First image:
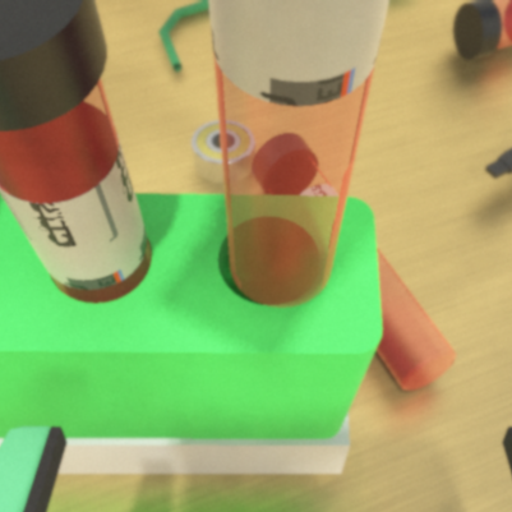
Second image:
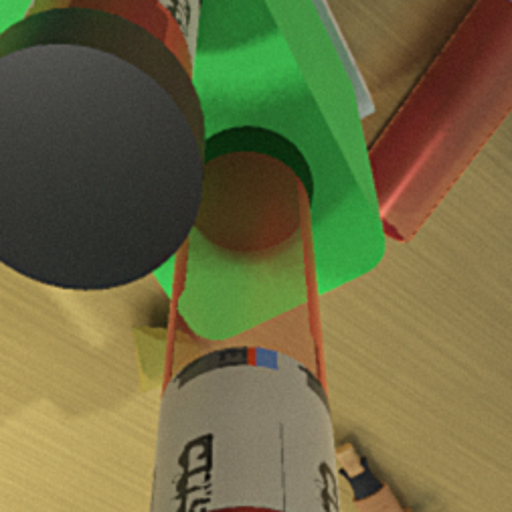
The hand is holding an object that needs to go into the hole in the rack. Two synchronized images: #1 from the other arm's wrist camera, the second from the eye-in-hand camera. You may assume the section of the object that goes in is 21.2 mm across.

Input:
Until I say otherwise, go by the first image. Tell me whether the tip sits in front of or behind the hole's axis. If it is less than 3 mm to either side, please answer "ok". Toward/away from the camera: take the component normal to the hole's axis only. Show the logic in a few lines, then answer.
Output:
The first image: tip at (281, 264), hole at (269, 259)
The second image: tip at (244, 211), hole at (246, 191)
Let g be the gap along the axis, d the offset away from the first image's camera, and s the offset to the right in the first image
s ≈ 2.5 mm
In the first image it looks -0.9 mm out along the axis: 0.51 g + 0.86 d - 0.02 s = -0.9
In the second image it looks 3.2 mm out along the axis: 0.43 g - 0.4 d + 0.81 s = 3.2
Solving: g = 1.2 mm, d = -1.7 mm
=> ok

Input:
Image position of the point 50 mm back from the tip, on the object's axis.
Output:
(292, 78)

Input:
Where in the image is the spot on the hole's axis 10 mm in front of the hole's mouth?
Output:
(270, 233)

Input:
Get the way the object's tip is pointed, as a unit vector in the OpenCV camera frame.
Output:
[-0.04, 0.36, 0.93]

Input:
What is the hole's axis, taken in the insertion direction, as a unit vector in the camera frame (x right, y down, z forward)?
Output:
[-0.04, 0.36, 0.93]

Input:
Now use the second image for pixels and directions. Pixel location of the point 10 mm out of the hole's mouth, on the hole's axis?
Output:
(247, 219)

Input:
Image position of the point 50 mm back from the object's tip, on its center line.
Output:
(244, 389)

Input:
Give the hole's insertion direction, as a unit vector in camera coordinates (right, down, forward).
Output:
[0.00, -0.67, 0.75]

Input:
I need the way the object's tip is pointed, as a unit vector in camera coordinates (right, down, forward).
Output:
[0.00, -0.67, 0.75]

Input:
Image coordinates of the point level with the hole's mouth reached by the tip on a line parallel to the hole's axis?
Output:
(244, 208)

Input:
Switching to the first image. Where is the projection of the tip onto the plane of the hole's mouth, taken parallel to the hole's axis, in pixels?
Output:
(280, 267)
